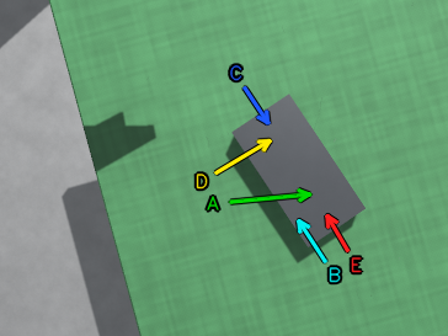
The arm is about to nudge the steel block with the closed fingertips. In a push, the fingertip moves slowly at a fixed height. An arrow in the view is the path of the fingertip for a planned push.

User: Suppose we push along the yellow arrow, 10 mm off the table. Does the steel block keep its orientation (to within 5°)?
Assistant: No.

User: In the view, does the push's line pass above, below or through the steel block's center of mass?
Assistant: Above it

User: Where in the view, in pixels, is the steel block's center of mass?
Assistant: (298, 168)

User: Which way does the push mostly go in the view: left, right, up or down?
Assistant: right

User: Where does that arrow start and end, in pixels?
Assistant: From (216, 172) to (269, 140)
